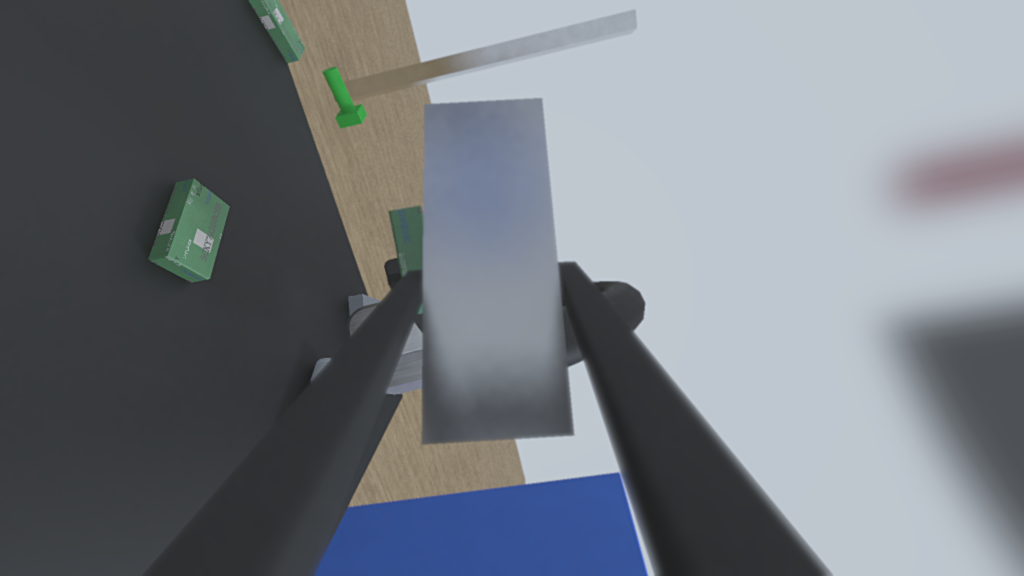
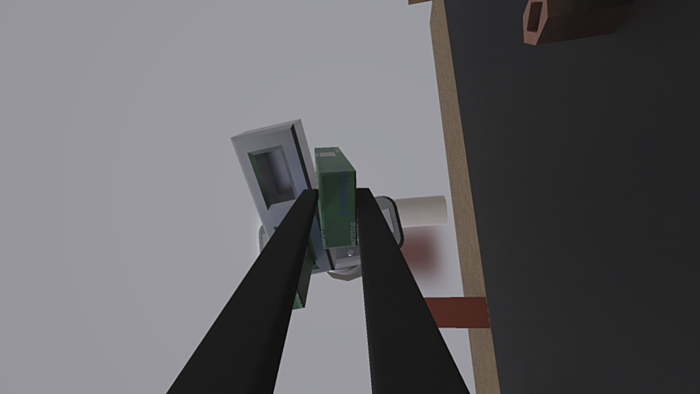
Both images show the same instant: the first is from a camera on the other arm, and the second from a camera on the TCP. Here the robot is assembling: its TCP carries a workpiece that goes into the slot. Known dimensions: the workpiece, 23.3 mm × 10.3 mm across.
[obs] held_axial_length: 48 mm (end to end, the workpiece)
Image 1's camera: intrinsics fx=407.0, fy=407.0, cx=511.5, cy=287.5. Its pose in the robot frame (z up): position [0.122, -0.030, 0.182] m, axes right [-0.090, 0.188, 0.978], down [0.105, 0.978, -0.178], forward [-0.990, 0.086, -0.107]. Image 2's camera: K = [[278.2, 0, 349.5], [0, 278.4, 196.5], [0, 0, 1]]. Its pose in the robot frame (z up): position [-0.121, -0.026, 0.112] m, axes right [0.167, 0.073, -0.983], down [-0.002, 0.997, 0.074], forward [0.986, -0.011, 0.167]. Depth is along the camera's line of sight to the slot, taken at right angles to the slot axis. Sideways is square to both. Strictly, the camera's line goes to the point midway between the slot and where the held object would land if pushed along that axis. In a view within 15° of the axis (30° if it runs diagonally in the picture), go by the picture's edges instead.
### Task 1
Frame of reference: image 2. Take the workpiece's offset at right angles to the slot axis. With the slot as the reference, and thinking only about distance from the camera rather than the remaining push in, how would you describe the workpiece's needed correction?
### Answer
Further from the camera

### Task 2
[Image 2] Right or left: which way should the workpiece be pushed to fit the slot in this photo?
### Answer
It should be pushed to the left.

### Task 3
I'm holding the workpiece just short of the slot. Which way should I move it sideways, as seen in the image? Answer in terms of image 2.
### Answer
Left.

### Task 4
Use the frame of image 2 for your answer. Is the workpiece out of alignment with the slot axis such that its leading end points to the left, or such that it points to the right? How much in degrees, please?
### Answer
Left, 5.3°

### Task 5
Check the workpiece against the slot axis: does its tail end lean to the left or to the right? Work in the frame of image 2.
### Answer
Right

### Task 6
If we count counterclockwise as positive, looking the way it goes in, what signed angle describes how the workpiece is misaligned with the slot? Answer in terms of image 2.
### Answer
-11.2°

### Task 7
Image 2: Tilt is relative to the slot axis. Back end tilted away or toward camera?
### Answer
toward

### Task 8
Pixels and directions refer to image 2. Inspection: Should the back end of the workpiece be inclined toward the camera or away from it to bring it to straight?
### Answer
The back end should be inclined 6.1° away from the camera.
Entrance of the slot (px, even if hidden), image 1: (495, 223)
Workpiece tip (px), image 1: (411, 240)
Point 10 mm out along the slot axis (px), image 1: (496, 237)
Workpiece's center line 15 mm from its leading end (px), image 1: (416, 257)
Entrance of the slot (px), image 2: (274, 179)
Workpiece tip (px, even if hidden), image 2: (327, 173)
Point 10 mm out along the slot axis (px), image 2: (269, 185)
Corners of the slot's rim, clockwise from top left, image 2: (252, 155), (279, 150), (295, 200), (270, 206)
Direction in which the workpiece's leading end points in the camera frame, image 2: [-0.15, -0.31, 0.94]
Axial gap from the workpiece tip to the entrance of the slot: 6.6 mm
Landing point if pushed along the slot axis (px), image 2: (328, 169)
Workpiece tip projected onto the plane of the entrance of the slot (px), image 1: (406, 231)

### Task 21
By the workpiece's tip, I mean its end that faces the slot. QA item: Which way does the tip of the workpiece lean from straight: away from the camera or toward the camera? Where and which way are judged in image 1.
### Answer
The tip leans 3.3° toward the camera.

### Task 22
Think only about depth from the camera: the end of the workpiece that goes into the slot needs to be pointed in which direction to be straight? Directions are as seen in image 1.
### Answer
Away from the camera
